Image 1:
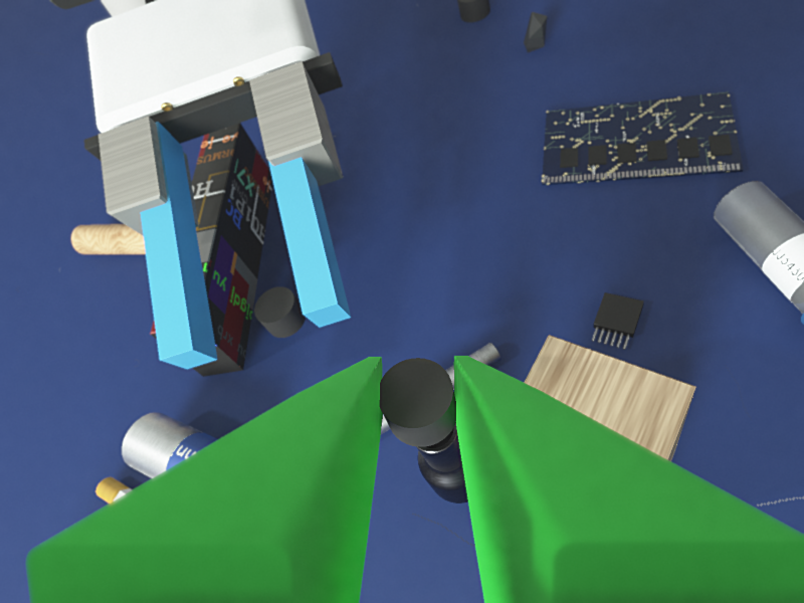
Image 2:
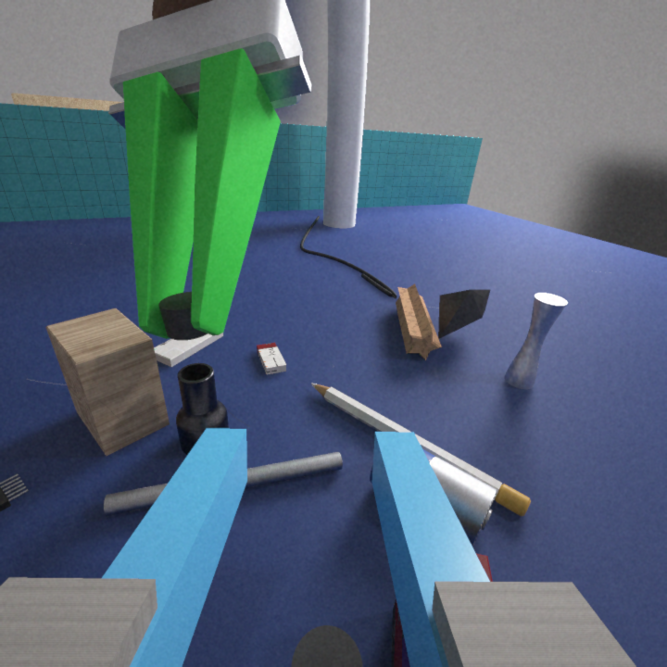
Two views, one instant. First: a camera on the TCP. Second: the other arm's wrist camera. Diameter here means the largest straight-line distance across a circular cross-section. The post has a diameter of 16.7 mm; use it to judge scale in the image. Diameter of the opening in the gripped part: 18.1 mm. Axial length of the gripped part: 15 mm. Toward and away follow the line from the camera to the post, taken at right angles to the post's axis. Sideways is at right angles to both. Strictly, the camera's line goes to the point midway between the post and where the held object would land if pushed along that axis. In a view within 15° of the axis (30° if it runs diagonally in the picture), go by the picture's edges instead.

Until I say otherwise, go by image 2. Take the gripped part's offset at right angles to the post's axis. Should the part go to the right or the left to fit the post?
It should go to the left.

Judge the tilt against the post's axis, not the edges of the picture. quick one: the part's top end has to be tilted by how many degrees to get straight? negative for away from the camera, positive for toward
+4°

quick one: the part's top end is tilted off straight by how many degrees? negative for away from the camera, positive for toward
-4°

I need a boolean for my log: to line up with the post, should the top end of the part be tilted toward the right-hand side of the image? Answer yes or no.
yes

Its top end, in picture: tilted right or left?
left

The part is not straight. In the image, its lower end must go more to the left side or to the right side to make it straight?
left

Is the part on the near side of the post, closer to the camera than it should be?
No

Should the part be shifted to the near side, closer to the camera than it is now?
Yes
